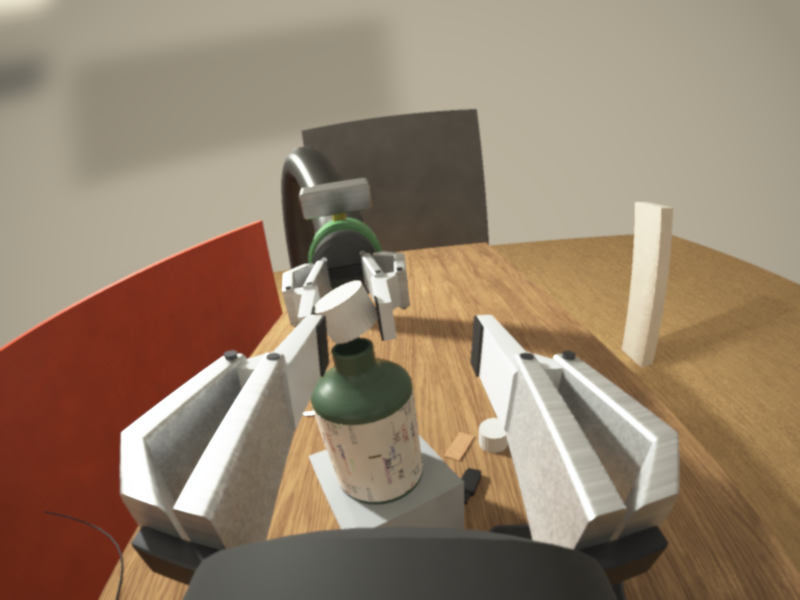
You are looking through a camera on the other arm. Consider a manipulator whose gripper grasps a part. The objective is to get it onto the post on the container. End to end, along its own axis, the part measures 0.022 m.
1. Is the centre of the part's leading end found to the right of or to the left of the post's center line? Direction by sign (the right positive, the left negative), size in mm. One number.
4.3
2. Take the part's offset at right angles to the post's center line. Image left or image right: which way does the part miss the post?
Image right
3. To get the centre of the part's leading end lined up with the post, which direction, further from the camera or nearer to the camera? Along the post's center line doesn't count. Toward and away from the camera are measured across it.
Nearer
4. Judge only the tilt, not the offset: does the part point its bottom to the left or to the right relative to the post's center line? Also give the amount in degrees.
Right, 19.8°
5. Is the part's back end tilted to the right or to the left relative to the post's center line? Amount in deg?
Left, 19.8°
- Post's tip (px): [351, 346]
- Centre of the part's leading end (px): [355, 326]
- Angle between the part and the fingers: 88.2°
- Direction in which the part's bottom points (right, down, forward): [0.45, 0.82, 0.35]
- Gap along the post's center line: 9.5 mm
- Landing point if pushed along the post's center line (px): [358, 340]
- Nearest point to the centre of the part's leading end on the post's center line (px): [349, 332]
